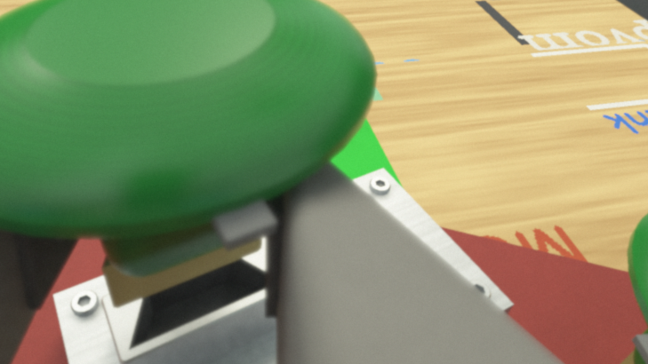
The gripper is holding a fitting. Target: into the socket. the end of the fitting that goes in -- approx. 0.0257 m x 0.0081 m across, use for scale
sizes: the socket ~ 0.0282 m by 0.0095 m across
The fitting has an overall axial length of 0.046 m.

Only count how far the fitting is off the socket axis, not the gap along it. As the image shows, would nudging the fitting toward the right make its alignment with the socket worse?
No
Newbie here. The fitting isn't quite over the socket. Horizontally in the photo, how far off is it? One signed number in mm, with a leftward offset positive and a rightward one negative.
+2.2 mm
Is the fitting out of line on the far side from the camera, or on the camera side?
On the camera side, 0.6 mm.
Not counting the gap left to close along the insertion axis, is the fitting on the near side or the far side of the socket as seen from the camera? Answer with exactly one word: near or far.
near
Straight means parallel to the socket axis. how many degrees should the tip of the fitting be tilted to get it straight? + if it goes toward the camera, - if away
+2°
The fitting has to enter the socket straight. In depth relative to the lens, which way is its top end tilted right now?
Toward the lens
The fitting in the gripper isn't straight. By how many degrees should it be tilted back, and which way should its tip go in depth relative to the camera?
2°, tip toward the camera
